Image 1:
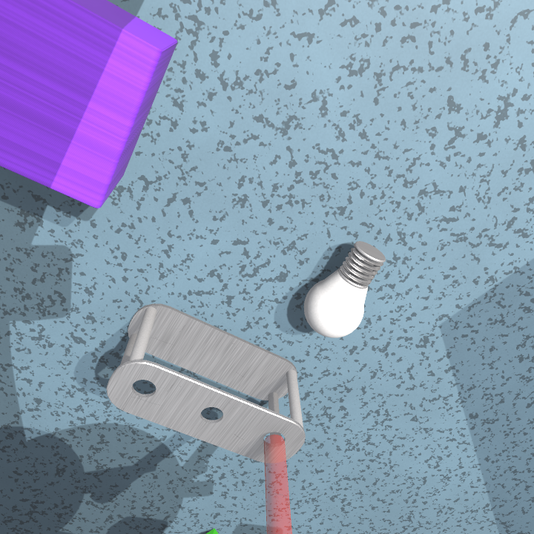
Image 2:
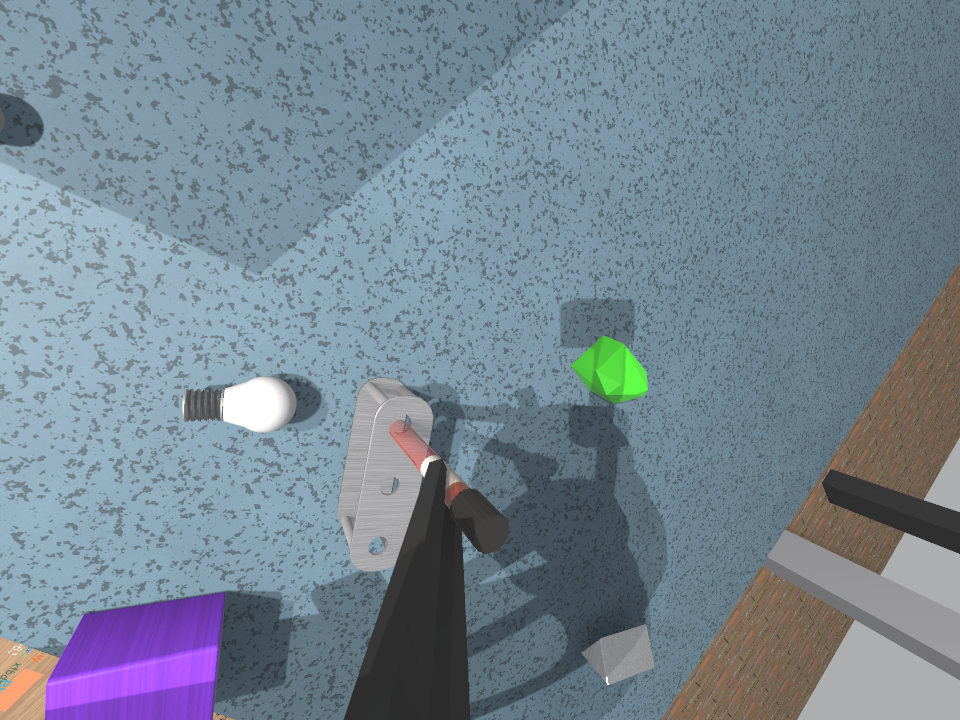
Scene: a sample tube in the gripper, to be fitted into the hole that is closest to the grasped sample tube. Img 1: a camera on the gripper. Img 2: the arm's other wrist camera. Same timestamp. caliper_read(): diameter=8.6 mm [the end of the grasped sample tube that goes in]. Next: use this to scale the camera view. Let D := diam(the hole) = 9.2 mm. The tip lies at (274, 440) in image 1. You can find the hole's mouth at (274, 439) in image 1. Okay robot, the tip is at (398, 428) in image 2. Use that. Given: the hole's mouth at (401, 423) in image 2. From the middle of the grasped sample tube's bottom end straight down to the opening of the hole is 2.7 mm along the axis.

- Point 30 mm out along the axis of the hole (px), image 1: (278, 507)
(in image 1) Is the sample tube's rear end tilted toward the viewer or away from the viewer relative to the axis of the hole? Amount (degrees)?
0.0°
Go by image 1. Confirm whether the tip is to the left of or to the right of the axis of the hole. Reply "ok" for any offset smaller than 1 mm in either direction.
ok
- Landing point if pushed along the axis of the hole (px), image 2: (396, 426)
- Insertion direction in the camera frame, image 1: [-0.03, -0.50, 0.87]
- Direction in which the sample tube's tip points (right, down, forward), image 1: [-0.03, -0.50, 0.87]
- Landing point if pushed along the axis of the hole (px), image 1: (273, 435)
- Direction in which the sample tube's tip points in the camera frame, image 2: [-0.44, -0.17, 0.88]
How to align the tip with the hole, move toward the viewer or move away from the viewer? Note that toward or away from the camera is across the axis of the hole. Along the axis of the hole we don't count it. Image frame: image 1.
Away
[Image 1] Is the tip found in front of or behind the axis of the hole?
In front
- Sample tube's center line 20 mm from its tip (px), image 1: (276, 484)
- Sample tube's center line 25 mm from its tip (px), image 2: (417, 449)
